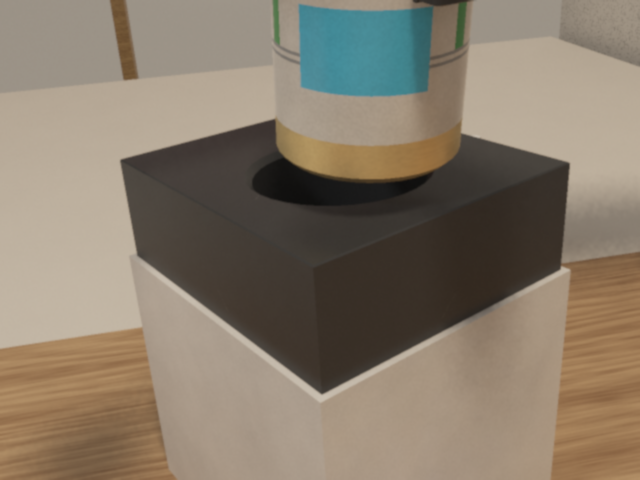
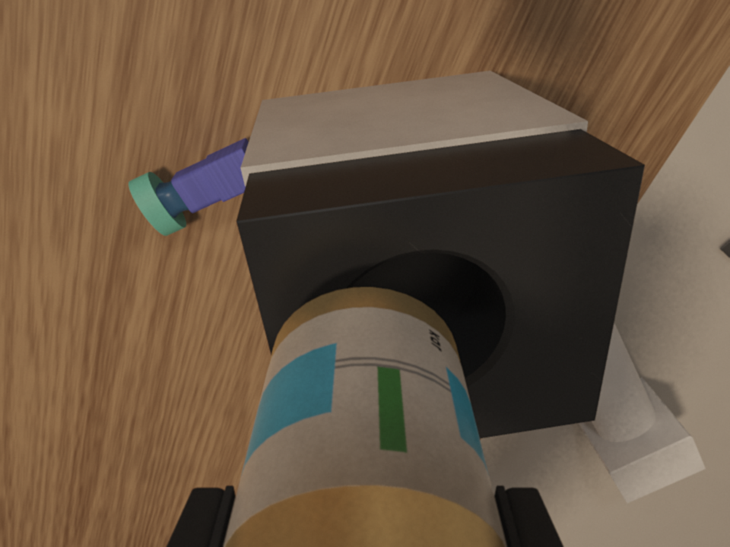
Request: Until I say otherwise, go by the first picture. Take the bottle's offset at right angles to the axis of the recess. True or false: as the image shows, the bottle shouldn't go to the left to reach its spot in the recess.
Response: False
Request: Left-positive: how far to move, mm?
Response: 8.5 mm
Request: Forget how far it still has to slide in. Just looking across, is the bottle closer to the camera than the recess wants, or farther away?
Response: closer
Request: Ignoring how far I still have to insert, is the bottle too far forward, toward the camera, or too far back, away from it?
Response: It's too far forward.
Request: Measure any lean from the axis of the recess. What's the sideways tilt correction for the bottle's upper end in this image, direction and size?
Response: Left, 3°
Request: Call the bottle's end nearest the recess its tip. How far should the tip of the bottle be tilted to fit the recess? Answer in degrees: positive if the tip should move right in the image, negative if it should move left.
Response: +3°
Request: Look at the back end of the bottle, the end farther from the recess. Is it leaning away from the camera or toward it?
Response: Toward it
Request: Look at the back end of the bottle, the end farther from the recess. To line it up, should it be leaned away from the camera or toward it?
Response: Away
